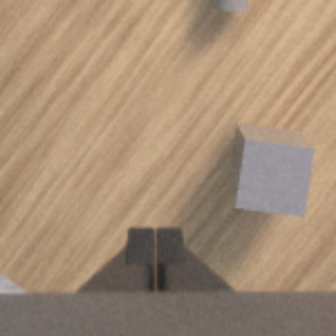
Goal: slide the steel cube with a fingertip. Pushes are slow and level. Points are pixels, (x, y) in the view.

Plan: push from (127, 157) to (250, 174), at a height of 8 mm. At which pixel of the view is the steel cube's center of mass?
(268, 167)

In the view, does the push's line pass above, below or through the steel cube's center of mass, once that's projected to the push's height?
Below it

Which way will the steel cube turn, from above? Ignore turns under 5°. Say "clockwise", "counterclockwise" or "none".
counterclockwise
